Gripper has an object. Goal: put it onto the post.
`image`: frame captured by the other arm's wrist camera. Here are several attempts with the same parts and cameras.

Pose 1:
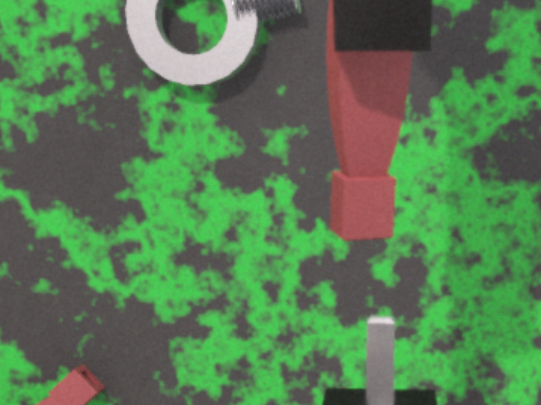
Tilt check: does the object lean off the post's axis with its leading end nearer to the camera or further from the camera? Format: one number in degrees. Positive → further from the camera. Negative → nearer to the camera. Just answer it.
3
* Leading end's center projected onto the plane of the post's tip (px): [361, 318]

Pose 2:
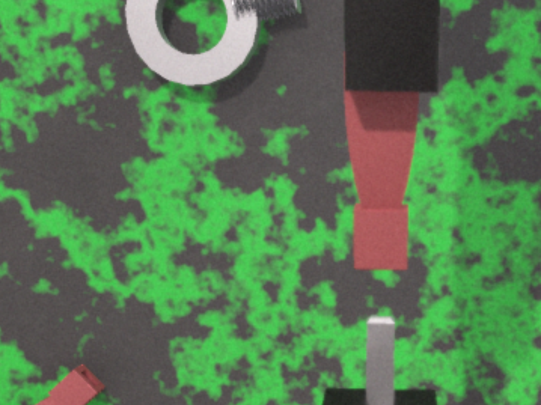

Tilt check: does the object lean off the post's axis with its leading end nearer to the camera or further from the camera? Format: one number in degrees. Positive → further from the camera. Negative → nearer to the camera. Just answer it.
0
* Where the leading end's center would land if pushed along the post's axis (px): [380, 317]

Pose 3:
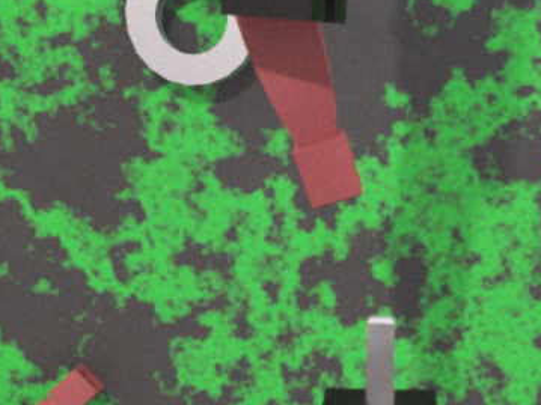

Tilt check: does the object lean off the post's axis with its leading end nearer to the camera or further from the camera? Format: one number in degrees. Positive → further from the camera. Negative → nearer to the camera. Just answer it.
6
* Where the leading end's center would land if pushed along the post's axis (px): [339, 309]

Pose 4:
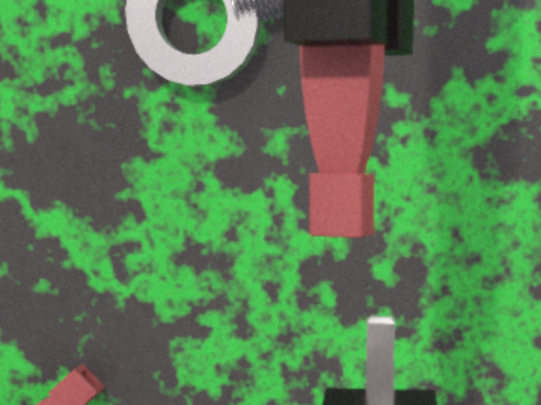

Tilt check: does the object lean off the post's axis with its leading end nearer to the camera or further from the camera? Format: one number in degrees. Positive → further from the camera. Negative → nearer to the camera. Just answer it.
-8
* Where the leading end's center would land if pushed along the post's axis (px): [343, 324]

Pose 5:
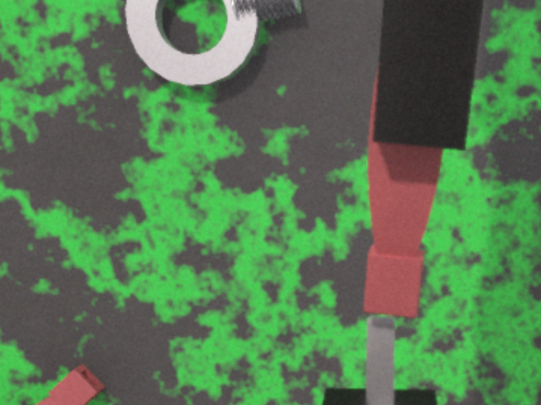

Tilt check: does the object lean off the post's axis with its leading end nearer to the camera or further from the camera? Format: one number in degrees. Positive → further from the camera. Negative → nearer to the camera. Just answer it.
2
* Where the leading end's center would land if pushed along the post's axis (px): [391, 322]

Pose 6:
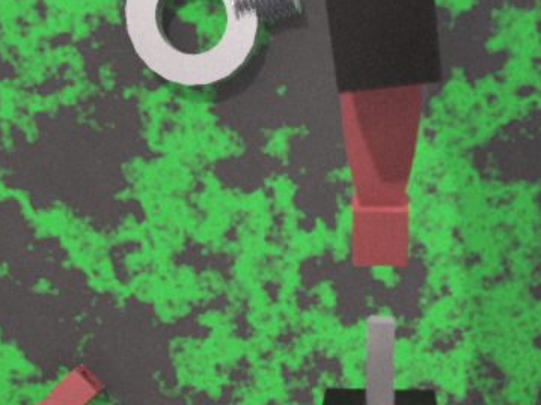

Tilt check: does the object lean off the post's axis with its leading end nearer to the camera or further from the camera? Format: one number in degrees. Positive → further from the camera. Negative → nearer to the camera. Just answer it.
15
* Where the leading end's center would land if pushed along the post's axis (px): [379, 325]

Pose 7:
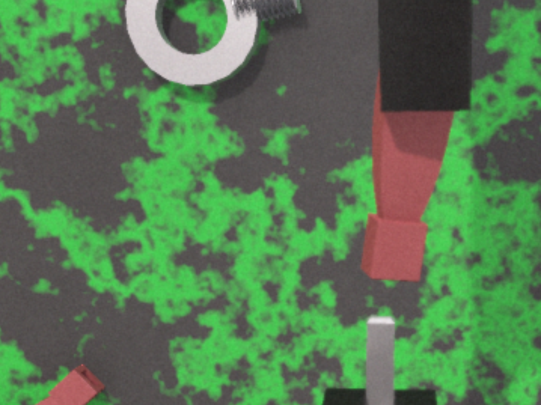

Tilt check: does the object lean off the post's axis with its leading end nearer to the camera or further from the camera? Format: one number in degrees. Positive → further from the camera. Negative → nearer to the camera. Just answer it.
-1
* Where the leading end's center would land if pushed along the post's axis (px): [389, 313]
